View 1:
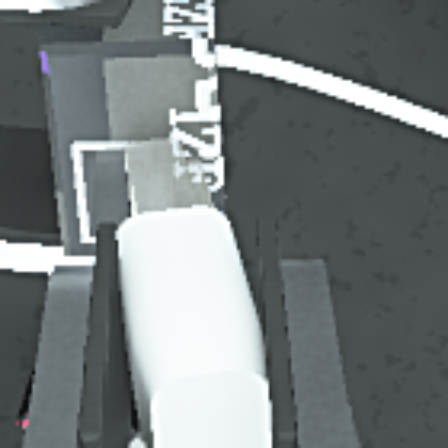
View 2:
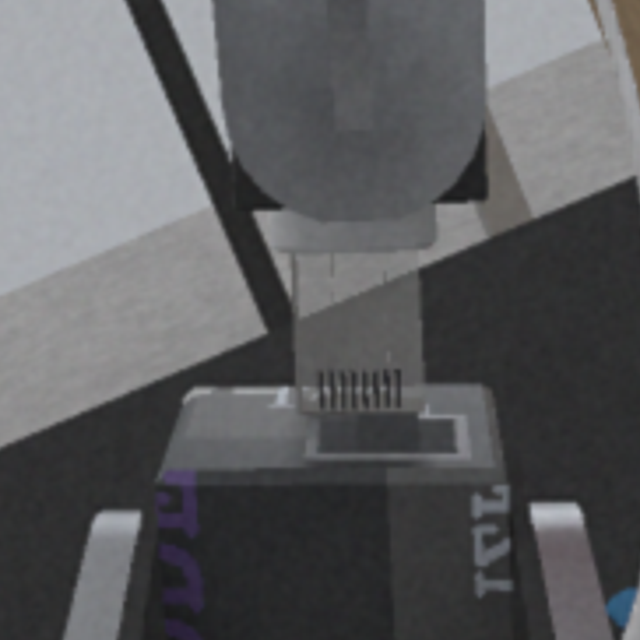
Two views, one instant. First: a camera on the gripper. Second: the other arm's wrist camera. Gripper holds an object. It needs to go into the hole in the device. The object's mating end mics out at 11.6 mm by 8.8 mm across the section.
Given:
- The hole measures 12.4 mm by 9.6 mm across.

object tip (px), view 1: [154, 180]
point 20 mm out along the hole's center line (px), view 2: [377, 221]
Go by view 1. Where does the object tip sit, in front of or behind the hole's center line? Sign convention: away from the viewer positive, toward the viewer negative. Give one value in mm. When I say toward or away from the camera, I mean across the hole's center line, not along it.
-2.9
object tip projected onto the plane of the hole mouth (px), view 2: [362, 415]
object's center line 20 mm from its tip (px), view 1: [181, 296]
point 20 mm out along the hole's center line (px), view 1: [107, 311]
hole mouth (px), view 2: [387, 436]
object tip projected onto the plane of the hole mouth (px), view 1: [154, 175]
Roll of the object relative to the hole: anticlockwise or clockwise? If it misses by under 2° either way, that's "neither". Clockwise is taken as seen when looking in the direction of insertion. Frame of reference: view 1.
neither
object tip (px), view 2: [361, 405]
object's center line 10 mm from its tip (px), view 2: [357, 298]
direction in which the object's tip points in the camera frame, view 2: [0.04, 1.00, -0.01]
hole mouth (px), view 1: [115, 192]
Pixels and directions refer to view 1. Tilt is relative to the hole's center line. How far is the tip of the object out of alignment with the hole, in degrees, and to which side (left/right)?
9 degrees, left
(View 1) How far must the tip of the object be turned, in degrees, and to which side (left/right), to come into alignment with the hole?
9 degrees, right
